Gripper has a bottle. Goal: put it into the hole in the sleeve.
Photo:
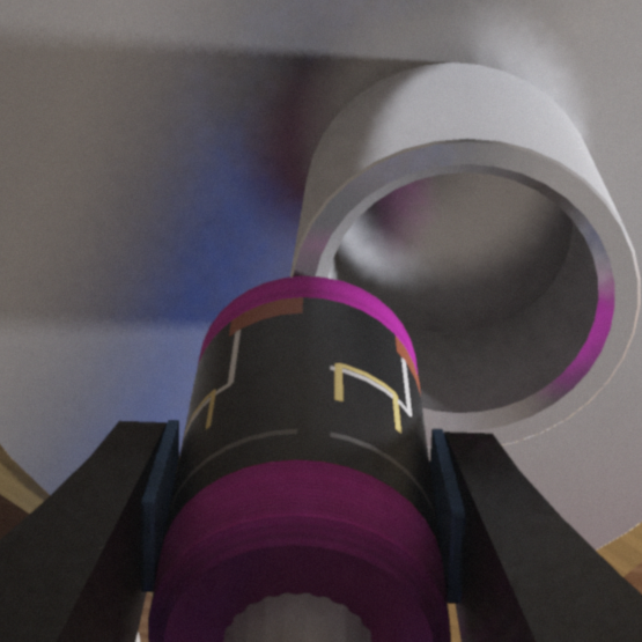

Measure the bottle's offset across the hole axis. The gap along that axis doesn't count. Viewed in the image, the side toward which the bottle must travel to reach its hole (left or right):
Right
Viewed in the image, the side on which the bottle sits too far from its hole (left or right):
Left
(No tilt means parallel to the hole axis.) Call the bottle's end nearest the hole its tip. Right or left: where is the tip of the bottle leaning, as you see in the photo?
left
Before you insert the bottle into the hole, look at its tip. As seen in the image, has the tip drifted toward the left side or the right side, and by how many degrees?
The left side, 2.6 degrees
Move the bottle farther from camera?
No
